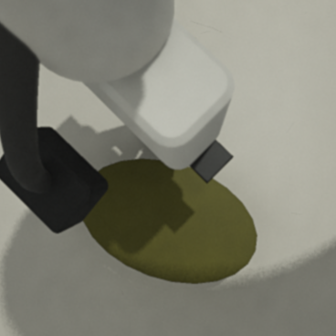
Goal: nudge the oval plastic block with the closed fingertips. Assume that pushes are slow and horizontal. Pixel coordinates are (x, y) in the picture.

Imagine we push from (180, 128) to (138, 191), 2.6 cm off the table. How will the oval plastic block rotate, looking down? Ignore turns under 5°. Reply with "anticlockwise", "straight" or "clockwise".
anticlockwise
